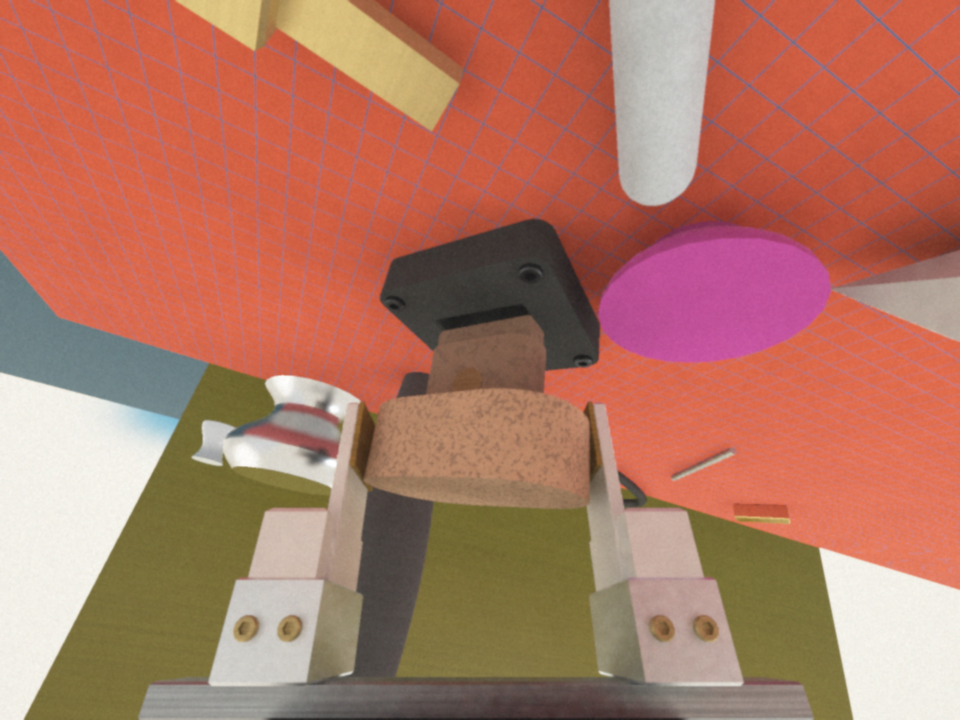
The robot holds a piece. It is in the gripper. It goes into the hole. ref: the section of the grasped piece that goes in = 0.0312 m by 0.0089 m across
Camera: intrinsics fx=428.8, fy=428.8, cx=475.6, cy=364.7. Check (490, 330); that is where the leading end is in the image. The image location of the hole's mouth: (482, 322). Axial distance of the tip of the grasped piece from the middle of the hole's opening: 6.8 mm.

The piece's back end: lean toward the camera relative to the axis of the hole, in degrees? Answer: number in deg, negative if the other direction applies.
-3

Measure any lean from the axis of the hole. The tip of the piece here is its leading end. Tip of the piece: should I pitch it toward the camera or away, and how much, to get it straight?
Away, 3°

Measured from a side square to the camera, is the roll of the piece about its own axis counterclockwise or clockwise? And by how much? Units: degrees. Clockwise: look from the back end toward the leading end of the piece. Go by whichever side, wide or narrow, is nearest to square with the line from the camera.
Counterclockwise, 31°

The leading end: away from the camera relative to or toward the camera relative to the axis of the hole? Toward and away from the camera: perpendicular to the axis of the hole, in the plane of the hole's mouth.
Toward

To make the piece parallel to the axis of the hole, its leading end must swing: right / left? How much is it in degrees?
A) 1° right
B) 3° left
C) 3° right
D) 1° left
C

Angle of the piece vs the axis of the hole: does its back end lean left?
No

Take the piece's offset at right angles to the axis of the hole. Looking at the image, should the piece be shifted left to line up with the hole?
Yes

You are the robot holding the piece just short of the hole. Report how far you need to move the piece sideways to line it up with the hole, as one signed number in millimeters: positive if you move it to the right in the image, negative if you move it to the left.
-2.8 mm

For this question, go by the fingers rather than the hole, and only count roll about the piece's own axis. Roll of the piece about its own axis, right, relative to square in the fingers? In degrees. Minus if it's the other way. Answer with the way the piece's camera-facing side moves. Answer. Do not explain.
-30
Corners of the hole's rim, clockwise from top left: (434, 321), (521, 305), (533, 322), (449, 336)
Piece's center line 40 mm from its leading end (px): (475, 461)
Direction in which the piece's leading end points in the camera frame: [0.11, -0.90, 0.42]
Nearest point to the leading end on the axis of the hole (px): (479, 339)
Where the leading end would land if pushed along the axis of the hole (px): (493, 311)
